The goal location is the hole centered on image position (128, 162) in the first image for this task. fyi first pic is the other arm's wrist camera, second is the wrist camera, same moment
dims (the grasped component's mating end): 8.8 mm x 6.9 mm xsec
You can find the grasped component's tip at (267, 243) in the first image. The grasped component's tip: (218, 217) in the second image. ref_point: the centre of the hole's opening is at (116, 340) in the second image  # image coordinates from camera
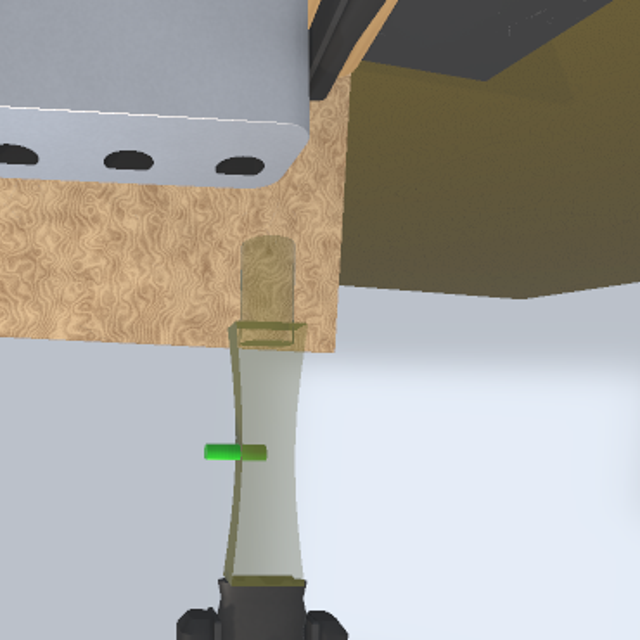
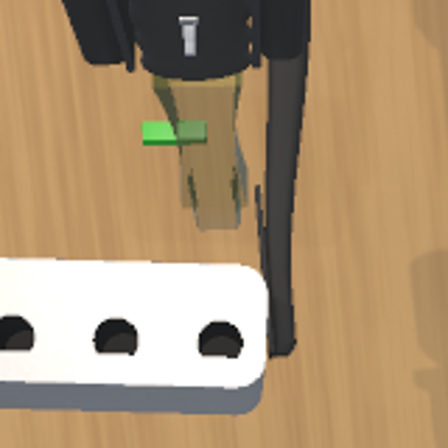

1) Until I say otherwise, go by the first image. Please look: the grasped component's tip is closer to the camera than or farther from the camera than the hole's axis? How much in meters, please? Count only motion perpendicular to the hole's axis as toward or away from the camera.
closer, 0.0145 m

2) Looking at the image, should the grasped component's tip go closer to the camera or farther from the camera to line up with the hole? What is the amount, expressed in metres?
farther, 0.0145 m

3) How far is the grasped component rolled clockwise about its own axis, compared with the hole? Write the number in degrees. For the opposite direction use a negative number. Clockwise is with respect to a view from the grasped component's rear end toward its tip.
-2

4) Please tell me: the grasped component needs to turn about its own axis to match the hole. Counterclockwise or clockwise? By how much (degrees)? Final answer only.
clockwise, 2°

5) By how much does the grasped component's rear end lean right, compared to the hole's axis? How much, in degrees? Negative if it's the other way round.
-1

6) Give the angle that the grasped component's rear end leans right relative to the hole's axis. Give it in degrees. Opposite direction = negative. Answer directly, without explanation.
-1
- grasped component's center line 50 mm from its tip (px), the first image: (263, 547)
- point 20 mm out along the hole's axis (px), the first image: (128, 264)
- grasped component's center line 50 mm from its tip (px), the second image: (199, 81)
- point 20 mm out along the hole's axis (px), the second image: (101, 314)
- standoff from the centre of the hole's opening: 0.0215 m
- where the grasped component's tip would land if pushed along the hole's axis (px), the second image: (221, 255)
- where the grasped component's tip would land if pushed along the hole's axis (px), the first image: (266, 116)
